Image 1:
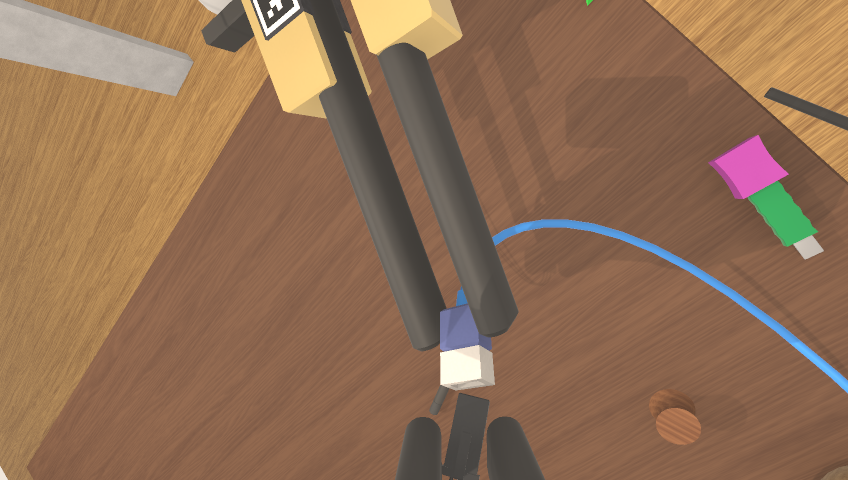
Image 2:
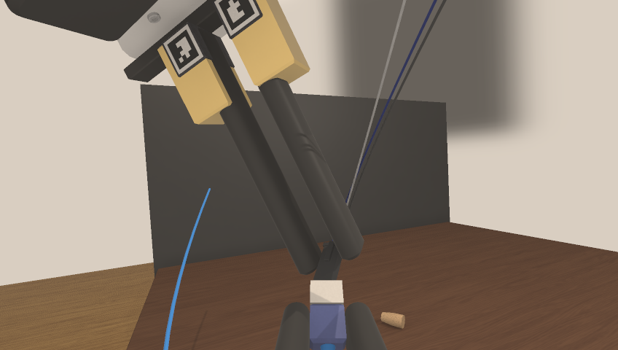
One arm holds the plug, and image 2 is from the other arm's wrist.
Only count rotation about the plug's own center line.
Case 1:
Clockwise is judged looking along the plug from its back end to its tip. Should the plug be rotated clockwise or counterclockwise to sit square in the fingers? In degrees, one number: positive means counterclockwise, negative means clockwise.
-7
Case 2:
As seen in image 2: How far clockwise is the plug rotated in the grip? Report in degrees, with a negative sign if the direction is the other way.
+7
